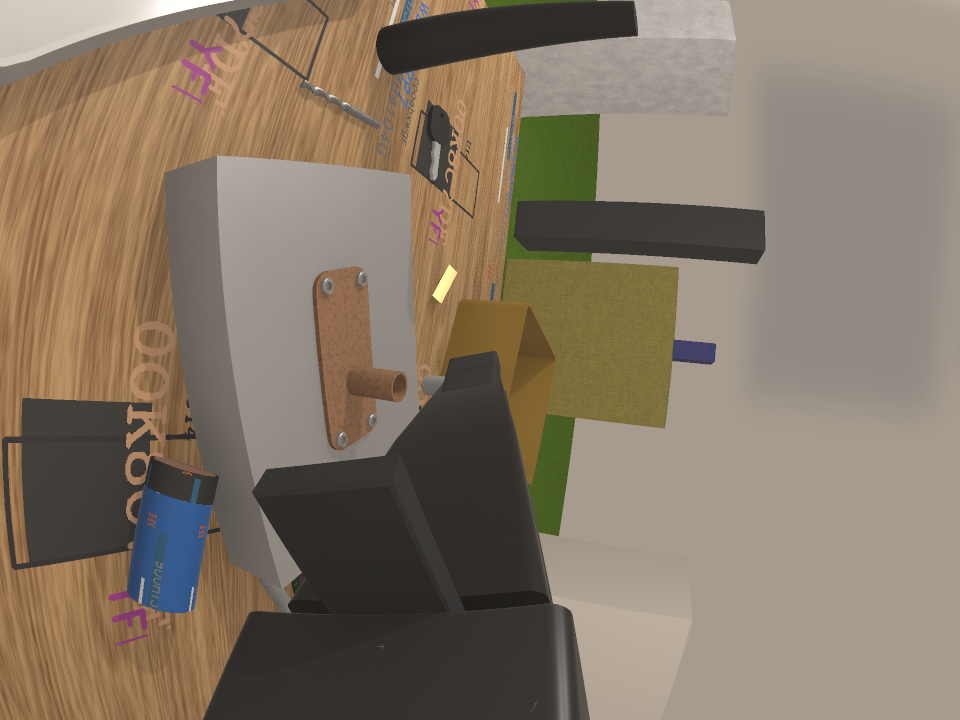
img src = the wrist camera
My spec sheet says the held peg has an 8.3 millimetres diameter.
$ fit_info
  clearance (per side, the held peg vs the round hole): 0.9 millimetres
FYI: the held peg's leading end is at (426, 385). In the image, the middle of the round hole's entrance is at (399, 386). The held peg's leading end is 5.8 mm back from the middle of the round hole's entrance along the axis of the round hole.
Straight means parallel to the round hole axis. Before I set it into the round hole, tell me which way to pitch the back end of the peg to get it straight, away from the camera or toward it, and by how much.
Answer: Away from the camera by 11°
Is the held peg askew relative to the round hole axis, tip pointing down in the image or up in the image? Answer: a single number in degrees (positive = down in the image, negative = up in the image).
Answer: +2
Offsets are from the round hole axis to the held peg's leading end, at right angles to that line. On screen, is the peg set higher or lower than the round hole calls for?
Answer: higher
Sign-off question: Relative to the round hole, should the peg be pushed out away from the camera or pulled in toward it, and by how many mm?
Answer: In toward the camera, 11.5 mm
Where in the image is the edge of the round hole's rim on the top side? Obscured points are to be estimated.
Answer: (401, 374)
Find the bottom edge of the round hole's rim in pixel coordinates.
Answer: (398, 399)
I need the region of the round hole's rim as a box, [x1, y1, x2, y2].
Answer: [392, 374, 406, 399]
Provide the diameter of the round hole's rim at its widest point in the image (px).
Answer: 25 px
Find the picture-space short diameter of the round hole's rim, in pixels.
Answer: 13 px
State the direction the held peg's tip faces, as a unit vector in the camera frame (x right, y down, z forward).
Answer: [-0.84, -0.05, 0.53]
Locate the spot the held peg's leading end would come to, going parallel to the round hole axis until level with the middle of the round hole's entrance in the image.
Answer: (414, 383)
